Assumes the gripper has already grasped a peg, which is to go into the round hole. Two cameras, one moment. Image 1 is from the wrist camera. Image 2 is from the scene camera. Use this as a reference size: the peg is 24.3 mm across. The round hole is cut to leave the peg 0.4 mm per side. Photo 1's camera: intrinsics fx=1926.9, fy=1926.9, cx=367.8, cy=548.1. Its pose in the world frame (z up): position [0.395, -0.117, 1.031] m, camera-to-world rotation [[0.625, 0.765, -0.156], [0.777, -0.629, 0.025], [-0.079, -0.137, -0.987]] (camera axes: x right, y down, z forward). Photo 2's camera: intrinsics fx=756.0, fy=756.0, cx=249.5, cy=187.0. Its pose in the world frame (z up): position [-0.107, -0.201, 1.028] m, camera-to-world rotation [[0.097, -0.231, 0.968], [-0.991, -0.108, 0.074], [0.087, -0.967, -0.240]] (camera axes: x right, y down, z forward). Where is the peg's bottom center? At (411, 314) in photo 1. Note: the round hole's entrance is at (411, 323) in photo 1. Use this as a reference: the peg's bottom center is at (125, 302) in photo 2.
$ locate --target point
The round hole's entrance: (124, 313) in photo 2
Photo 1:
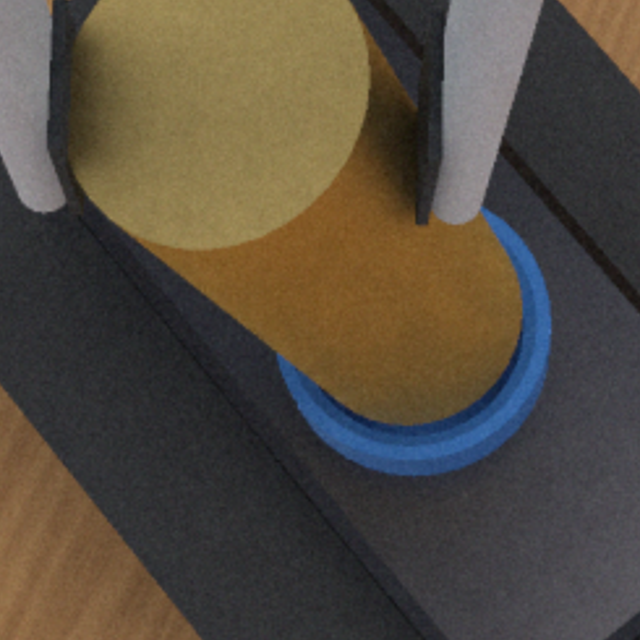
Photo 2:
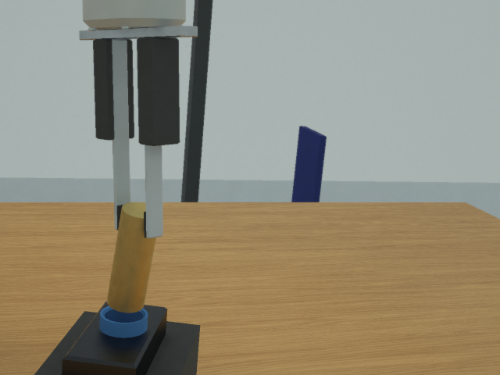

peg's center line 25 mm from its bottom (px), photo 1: (352, 249)
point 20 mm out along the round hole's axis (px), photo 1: (400, 273)
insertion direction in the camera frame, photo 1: [0.08, 0.14, 0.99]
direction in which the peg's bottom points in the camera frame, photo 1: [0.24, 0.13, 0.96]
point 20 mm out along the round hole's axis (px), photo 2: (125, 285)
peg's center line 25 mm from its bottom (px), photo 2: (131, 269)
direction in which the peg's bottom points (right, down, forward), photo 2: [-0.20, 0.92, 0.35]
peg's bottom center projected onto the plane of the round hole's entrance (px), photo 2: (124, 313)
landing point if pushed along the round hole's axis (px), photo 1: (414, 331)
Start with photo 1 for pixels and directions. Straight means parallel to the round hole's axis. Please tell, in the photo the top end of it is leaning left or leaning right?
left
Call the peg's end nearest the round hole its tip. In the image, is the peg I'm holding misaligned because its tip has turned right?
Yes
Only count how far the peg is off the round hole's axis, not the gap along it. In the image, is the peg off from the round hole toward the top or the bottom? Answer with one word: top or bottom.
bottom
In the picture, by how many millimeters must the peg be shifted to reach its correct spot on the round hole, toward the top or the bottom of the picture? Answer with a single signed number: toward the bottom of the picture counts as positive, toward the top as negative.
-0.9 mm
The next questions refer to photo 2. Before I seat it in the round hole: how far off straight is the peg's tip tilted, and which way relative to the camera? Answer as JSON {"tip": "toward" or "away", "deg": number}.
{"tip": "away", "deg": 8}
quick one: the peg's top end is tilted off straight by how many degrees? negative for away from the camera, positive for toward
+8°
